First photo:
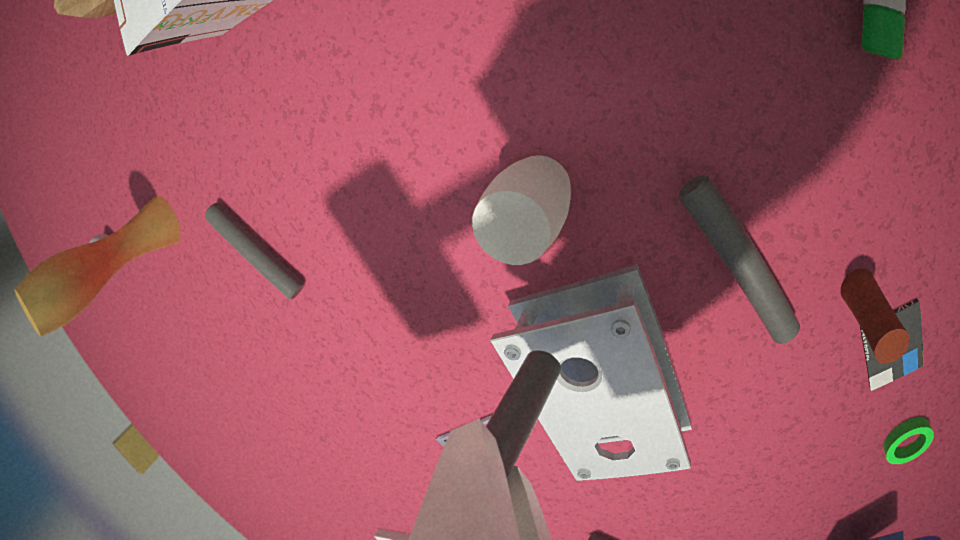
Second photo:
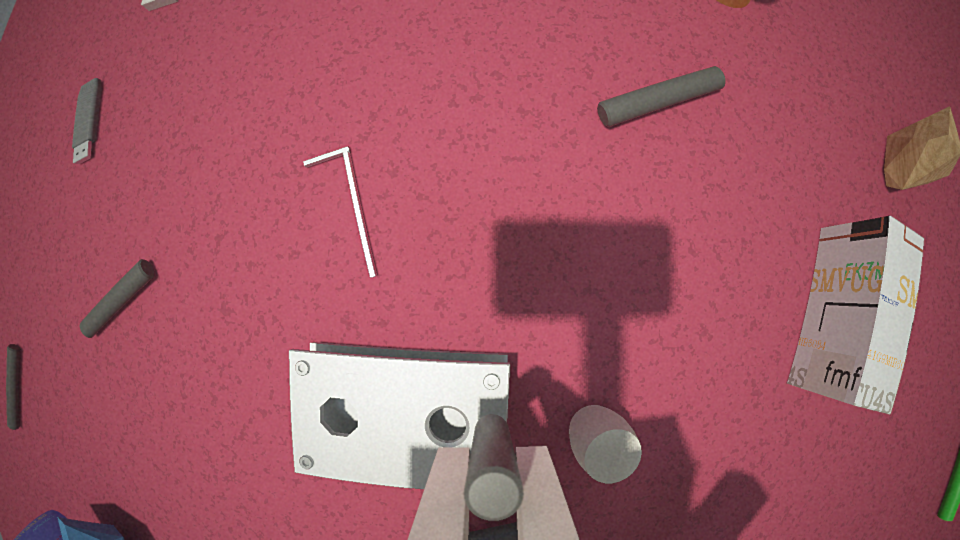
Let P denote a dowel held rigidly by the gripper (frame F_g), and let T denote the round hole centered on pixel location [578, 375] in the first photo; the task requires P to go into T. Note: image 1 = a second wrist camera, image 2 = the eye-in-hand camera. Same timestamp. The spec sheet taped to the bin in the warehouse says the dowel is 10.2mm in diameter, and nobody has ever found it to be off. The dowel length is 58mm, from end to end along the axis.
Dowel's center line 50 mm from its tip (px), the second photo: (493, 481)
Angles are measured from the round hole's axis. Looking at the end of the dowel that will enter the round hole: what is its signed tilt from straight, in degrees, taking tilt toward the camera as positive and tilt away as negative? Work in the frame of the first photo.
4°
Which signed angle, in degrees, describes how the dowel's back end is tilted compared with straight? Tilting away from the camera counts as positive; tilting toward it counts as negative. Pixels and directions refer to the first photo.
+4°
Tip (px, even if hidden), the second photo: (491, 430)
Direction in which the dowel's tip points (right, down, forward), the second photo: [0.02, 0.17, 0.99]
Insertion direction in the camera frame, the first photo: [0.34, -0.50, 0.80]
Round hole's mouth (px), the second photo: (447, 426)
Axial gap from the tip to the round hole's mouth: 9 mm
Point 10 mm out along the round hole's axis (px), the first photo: (571, 399)
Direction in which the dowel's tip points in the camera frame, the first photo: [0.45, -0.53, 0.72]
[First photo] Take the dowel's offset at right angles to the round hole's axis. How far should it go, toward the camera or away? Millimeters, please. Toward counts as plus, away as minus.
-10 mm
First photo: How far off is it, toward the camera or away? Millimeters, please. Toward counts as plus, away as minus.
+10 mm
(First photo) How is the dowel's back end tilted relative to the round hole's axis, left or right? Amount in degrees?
Left, 6°
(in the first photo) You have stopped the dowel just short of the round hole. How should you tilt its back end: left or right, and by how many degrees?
Right, 6°
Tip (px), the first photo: (544, 362)
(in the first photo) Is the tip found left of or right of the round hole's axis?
Left
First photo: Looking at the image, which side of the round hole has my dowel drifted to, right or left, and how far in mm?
Left, 10 mm
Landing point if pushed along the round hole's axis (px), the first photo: (551, 341)
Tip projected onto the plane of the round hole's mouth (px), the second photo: (491, 421)
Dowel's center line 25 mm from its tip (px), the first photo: (506, 432)
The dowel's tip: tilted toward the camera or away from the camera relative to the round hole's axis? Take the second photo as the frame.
Away
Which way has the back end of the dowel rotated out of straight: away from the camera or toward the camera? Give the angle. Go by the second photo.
Toward the camera, 8°
